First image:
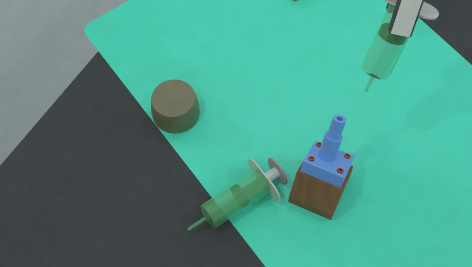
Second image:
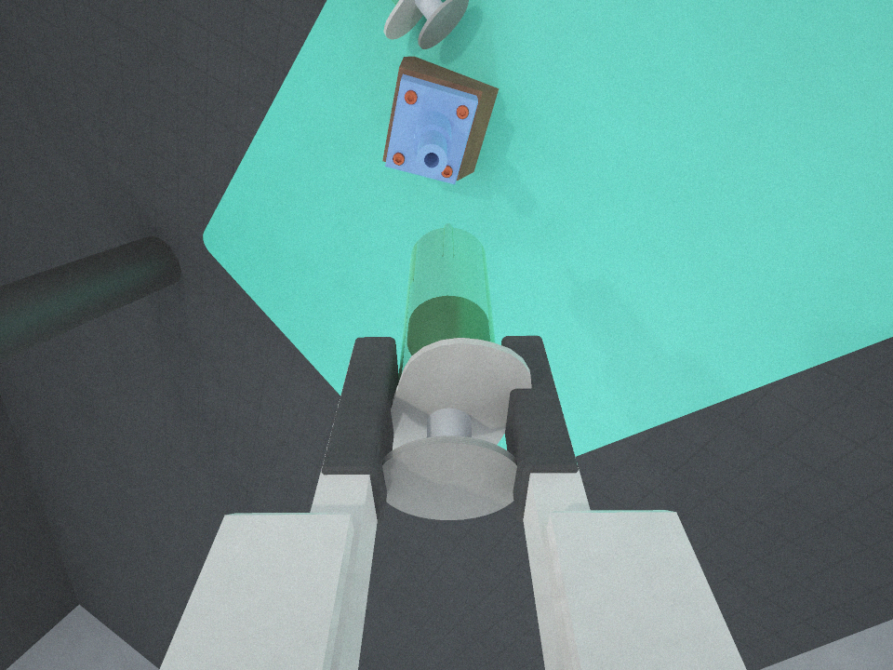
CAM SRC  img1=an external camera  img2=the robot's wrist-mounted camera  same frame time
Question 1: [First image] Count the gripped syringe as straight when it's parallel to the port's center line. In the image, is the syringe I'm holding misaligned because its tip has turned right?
No

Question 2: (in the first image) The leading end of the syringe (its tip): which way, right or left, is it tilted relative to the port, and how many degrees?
Left, 5°

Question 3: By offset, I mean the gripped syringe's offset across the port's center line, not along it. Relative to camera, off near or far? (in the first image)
Far

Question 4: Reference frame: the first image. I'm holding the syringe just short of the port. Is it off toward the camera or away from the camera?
It's off away from the camera.

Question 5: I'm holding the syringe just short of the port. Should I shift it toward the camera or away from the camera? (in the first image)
I should shift it toward the camera.

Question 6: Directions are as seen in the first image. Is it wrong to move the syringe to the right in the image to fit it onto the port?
Yes

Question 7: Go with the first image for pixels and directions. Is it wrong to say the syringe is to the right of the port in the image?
No

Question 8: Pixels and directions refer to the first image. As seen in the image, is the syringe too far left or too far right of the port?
Too far right
